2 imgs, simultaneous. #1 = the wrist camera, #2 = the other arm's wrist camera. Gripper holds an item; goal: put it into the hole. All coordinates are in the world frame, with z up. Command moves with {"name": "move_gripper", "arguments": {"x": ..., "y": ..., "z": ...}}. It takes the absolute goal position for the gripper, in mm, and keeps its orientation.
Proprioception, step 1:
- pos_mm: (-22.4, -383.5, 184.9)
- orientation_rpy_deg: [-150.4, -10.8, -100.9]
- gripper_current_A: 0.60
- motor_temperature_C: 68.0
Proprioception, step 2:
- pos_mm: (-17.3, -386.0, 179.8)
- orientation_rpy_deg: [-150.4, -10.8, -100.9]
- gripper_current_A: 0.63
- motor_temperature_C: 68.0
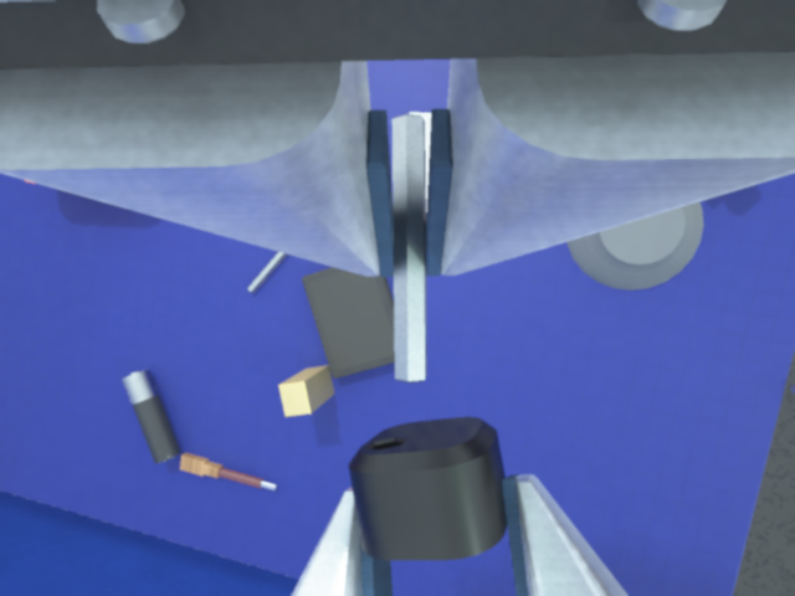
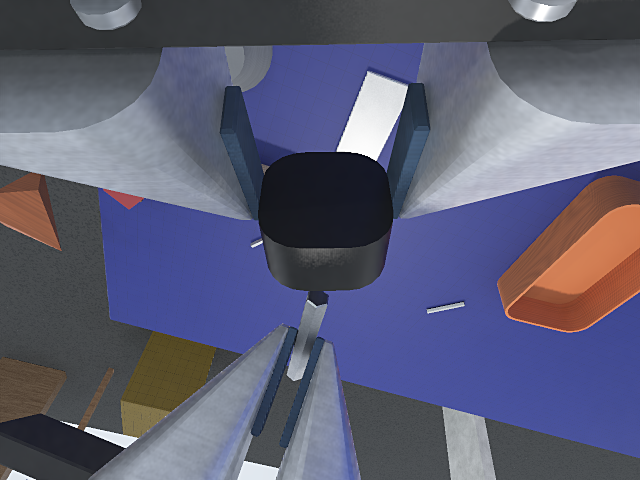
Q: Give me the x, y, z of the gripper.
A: (-17.3, -386.0, 179.8)
